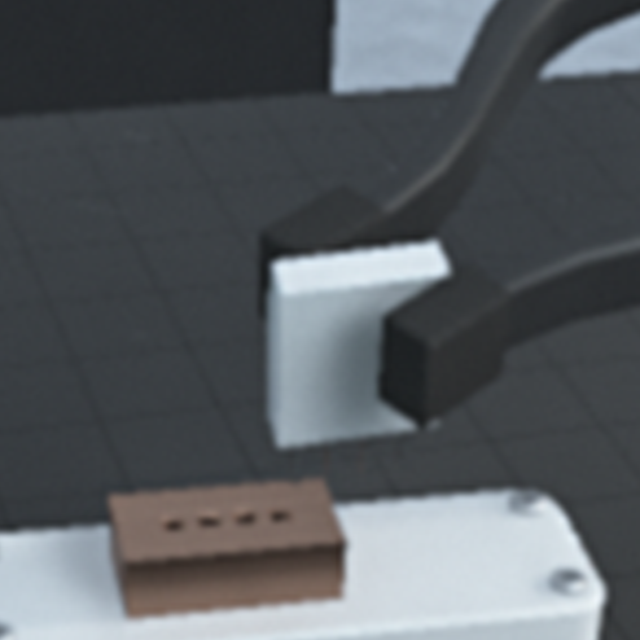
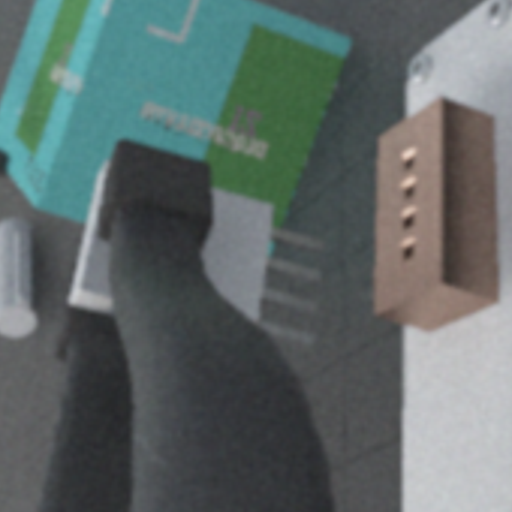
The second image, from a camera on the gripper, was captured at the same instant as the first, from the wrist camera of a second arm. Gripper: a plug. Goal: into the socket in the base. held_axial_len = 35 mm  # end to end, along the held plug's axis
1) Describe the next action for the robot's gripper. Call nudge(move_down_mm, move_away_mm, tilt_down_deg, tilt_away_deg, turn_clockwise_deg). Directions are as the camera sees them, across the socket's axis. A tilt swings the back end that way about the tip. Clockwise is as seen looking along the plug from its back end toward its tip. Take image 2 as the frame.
nudge(-16.9, 1.5, -2, -11, 1)
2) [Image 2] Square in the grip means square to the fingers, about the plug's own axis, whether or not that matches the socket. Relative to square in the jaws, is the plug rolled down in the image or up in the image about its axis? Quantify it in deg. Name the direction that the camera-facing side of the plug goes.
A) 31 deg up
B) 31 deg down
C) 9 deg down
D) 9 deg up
B
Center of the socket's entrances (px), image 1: (227,518)
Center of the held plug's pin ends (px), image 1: (349,472)
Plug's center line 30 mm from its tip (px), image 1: (358,299)
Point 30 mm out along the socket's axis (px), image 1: (231,329)
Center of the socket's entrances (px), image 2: (407,204)
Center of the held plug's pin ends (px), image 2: (317,293)
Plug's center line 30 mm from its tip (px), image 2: (122,239)
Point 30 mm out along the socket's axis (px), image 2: (234,144)
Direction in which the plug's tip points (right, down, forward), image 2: [0.96, 0.27, 0.10]
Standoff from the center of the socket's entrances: 10.8 mm
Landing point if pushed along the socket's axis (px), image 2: (378,312)
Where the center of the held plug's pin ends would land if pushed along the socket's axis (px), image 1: (345,537)
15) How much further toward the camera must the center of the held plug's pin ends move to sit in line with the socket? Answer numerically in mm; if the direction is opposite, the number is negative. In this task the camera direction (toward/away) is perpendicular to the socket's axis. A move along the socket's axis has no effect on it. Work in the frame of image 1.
-3.1
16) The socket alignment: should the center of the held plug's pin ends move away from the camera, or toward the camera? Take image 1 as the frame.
Away
